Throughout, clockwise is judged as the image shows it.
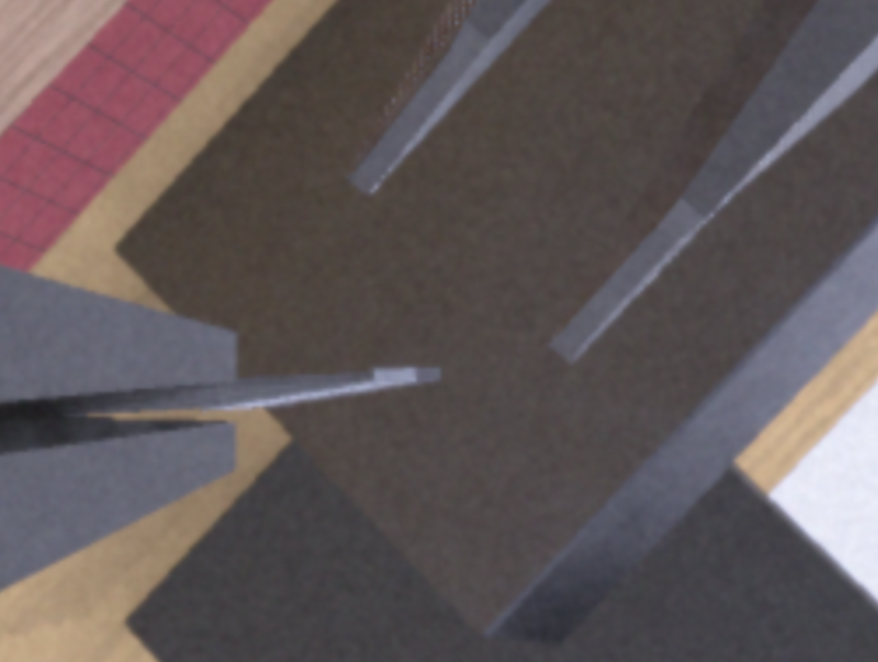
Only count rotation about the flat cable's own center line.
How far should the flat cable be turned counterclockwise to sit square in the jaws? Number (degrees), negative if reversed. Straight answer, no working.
-9
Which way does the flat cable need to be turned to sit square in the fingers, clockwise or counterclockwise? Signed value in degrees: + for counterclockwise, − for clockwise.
-9
